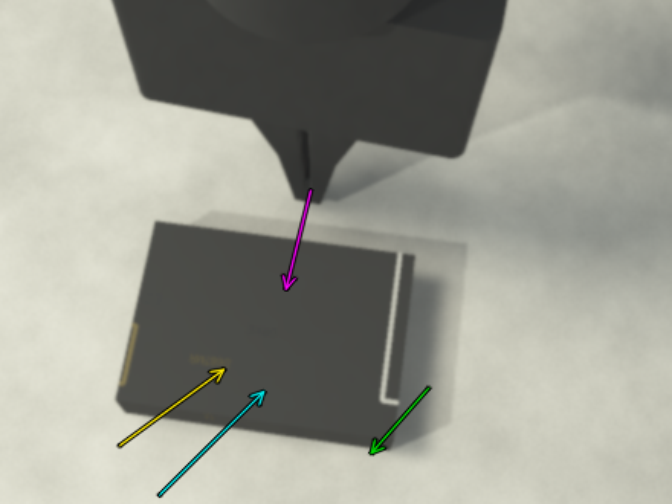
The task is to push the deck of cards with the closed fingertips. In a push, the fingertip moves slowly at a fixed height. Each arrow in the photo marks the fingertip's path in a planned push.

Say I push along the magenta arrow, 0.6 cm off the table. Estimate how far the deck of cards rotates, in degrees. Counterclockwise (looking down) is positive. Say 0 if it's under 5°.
0
